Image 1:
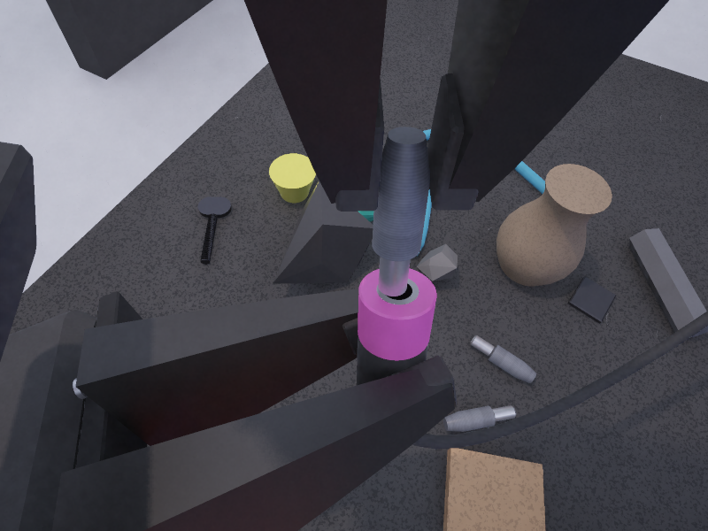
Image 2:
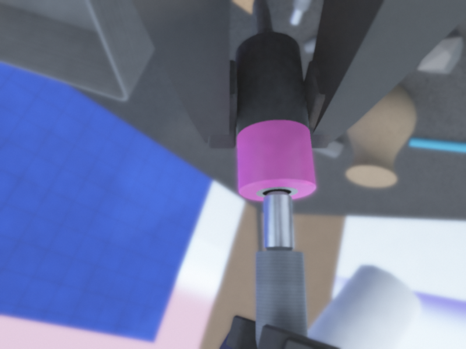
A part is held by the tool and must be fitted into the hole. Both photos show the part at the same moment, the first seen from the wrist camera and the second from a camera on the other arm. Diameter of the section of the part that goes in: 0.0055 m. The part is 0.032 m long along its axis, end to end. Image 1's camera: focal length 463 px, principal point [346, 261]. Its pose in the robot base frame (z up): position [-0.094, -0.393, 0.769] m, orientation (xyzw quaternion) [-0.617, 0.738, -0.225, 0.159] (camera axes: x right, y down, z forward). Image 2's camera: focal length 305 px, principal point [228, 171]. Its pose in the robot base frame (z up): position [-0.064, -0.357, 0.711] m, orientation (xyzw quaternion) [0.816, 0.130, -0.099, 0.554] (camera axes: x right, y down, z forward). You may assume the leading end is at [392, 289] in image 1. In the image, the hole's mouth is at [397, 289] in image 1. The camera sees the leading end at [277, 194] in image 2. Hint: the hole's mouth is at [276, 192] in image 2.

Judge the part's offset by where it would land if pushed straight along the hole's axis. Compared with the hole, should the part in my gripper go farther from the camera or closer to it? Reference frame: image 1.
It should go farther from the camera.
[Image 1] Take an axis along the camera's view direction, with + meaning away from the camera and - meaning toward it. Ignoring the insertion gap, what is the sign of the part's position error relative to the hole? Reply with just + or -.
-
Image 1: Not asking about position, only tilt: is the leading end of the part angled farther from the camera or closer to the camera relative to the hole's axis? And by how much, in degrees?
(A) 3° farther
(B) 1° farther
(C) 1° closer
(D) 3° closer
A
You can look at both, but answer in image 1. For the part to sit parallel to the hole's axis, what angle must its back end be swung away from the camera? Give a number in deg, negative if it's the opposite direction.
3
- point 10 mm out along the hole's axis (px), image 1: [401, 249]
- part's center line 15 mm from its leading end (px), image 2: [279, 276]
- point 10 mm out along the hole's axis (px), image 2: [280, 244]
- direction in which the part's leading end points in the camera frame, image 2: [0.03, -0.94, 0.34]
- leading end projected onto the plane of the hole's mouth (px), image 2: [277, 190]
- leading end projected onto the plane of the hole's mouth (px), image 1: [391, 291]
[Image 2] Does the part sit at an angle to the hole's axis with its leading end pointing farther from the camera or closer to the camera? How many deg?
1° farther
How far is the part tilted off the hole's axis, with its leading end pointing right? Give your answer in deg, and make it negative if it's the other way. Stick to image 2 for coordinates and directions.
2
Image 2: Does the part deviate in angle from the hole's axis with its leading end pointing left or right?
right
